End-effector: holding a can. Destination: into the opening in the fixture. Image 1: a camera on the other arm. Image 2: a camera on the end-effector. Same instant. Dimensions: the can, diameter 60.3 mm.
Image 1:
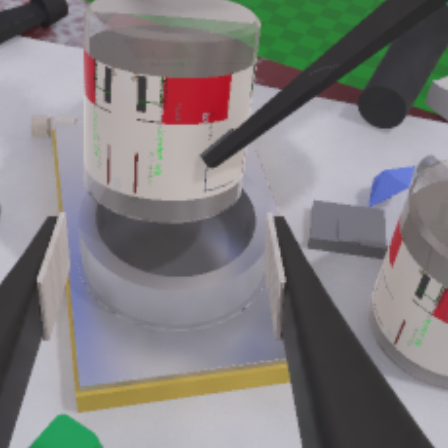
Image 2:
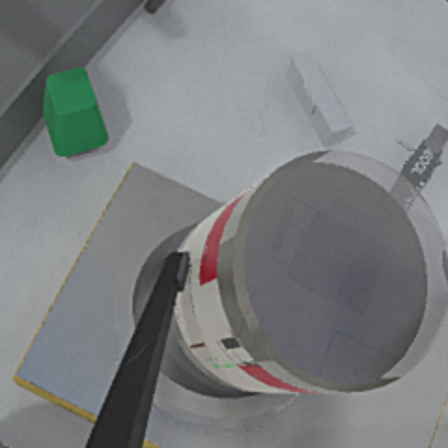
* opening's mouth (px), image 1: [176, 214]
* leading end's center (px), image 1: [163, 186]
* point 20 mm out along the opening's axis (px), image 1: [178, 177]
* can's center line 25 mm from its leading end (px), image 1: [166, 126]
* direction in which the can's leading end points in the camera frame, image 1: [-0.07, 0.87, 0.49]
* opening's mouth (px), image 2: [226, 306]
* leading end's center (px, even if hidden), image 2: [256, 298]
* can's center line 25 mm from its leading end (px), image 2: [285, 288]
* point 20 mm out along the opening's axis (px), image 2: [232, 286]
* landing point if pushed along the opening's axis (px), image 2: [253, 305]
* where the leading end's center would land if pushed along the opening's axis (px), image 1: [162, 201]
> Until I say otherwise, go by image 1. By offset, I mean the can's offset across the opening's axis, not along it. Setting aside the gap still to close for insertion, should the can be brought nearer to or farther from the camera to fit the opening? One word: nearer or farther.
nearer
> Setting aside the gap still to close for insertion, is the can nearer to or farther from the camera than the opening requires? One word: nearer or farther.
farther
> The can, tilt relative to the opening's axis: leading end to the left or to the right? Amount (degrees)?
1.3 degrees left
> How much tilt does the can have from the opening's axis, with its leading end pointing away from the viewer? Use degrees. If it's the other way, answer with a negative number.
-16.6
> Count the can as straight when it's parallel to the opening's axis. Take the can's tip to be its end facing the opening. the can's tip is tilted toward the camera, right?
yes
